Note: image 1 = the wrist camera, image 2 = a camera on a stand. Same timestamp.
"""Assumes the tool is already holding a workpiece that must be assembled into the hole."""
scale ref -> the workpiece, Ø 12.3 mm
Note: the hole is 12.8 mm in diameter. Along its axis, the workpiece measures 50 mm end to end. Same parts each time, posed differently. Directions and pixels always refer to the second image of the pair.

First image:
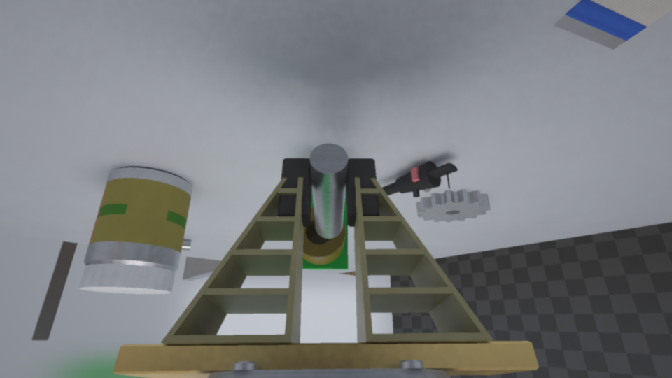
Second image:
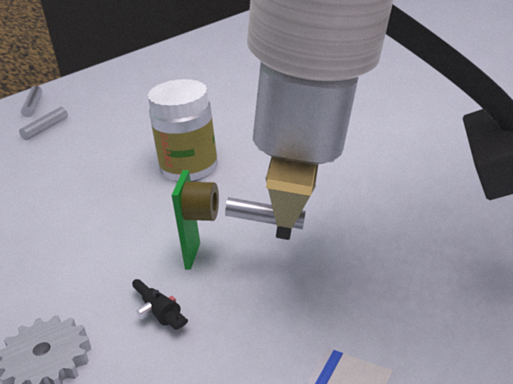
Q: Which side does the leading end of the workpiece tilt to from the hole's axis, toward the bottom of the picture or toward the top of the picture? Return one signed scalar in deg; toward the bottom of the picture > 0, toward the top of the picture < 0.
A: -8
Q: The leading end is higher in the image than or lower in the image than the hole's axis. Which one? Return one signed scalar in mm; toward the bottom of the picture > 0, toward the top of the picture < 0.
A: 2.9
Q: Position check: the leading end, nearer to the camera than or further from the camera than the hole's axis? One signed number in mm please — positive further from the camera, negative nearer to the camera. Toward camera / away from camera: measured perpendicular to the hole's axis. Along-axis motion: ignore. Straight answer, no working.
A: -3.8
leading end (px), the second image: x=226, y=206

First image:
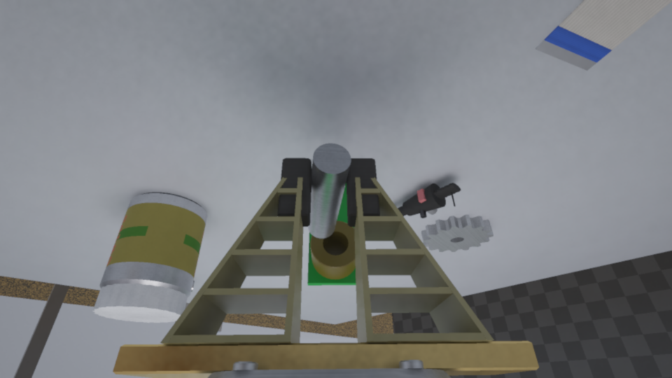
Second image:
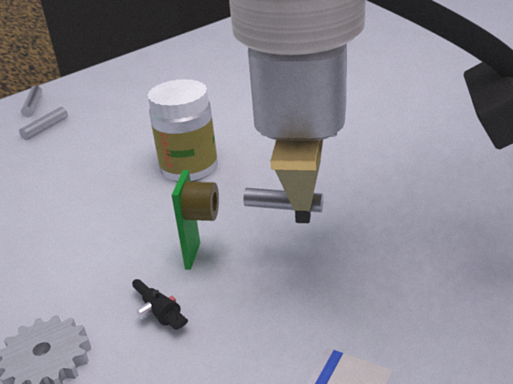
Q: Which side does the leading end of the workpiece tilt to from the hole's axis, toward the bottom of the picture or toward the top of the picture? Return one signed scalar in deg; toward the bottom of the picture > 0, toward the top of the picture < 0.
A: -3
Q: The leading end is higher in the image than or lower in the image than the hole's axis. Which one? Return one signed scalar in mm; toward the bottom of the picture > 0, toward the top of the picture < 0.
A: -3.7
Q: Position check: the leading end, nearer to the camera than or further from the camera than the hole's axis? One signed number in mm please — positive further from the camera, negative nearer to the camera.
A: 5.6
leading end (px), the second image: x=245, y=196

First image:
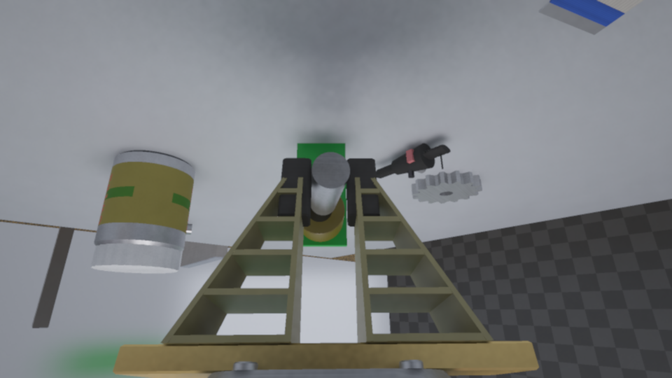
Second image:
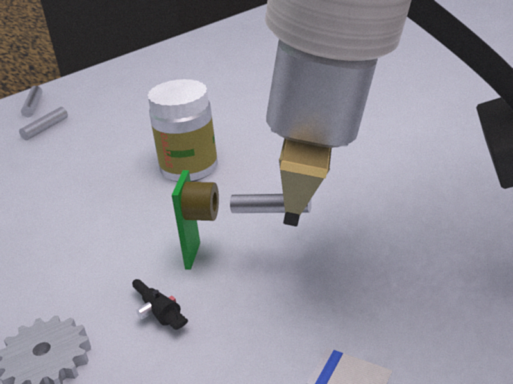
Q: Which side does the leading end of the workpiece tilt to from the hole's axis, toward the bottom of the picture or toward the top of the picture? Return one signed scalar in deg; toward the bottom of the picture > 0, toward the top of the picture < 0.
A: 2
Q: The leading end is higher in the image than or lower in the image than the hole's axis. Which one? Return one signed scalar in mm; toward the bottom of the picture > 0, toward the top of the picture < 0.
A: 1.1
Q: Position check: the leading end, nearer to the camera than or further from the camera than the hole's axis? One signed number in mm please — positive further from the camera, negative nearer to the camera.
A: -1.6
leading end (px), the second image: x=232, y=203

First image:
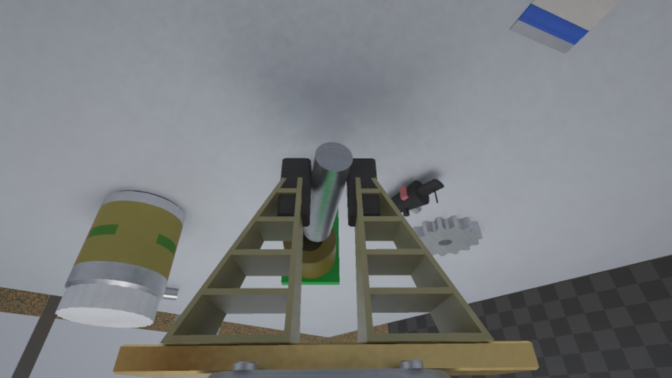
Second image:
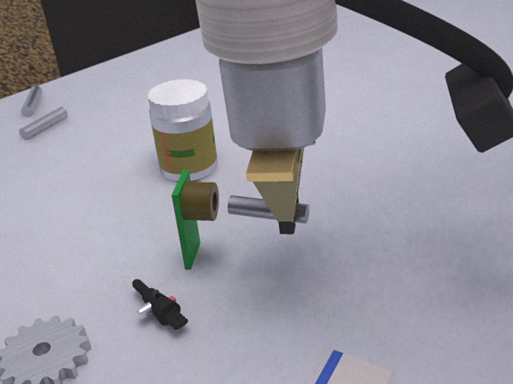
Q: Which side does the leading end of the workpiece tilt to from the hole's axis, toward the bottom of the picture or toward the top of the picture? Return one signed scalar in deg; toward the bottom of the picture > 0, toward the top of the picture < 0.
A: -5
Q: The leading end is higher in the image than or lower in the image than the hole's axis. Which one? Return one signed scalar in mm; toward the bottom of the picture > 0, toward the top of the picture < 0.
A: 1.6
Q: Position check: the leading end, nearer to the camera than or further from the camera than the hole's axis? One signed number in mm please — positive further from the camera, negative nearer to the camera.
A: -3.5
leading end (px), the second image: x=230, y=204

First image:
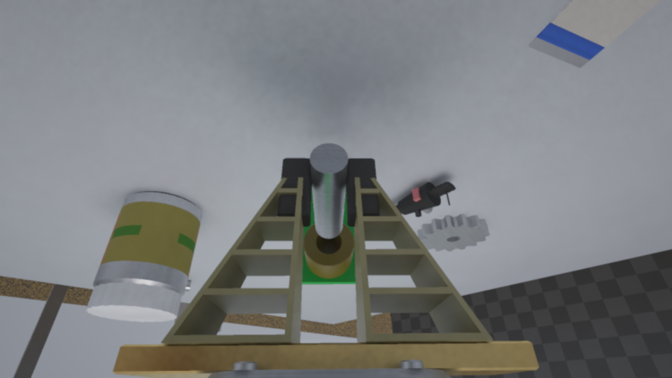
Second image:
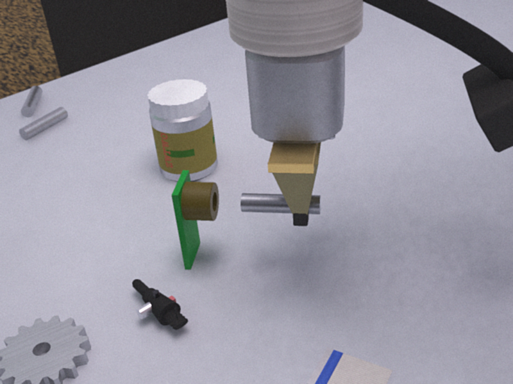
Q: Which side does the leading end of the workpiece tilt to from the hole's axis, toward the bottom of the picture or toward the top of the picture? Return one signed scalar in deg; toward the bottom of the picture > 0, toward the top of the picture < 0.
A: 0
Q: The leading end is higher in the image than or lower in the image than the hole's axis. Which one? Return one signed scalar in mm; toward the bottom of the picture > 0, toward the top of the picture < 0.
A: 0.0
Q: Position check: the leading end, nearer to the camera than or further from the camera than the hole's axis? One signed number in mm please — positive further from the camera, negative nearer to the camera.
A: 0.0
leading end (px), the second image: x=242, y=202

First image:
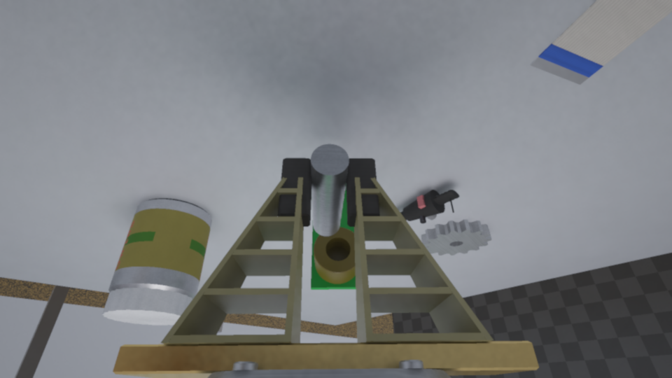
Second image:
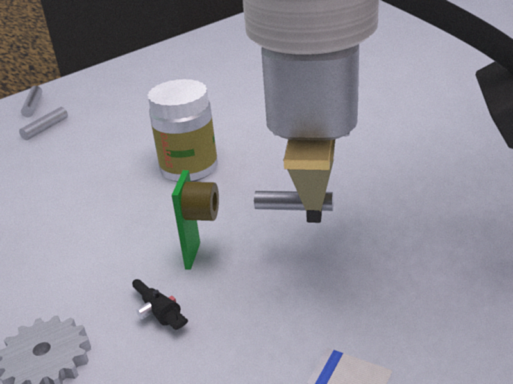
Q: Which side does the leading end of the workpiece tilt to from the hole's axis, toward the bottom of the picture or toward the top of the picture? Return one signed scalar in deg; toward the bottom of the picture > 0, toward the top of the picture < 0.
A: 1
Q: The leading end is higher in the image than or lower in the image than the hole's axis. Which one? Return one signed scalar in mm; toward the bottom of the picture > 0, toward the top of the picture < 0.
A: -1.9
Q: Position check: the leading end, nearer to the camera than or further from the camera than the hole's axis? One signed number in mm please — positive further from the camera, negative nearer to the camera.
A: 5.8
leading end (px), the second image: x=255, y=200
